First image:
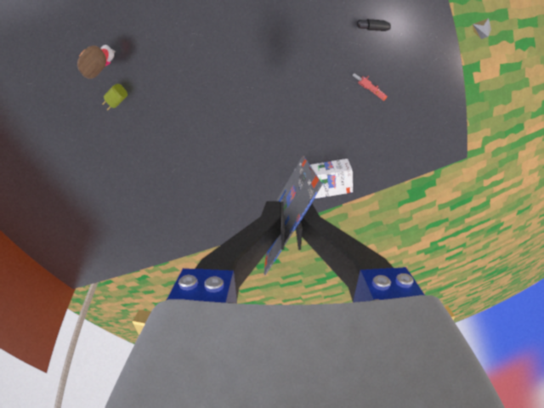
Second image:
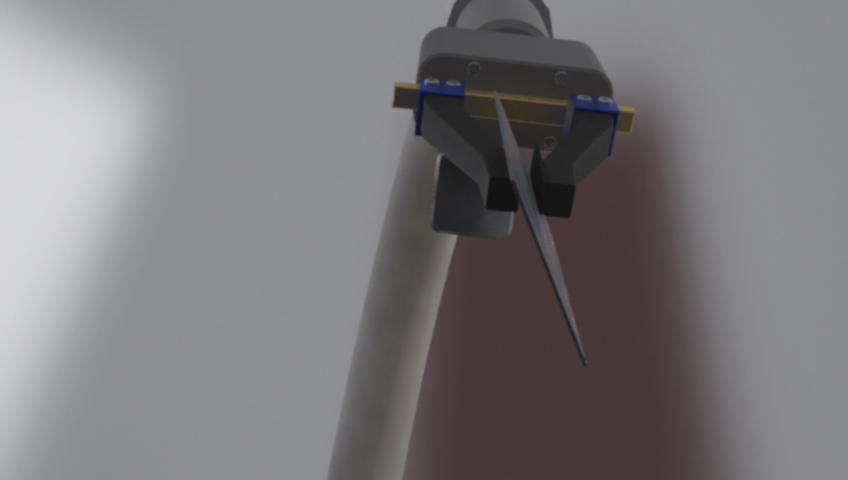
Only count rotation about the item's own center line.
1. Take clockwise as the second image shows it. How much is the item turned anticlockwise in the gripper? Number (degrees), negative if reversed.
+28.3
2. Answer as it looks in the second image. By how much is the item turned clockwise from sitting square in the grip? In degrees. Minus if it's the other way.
-28.3
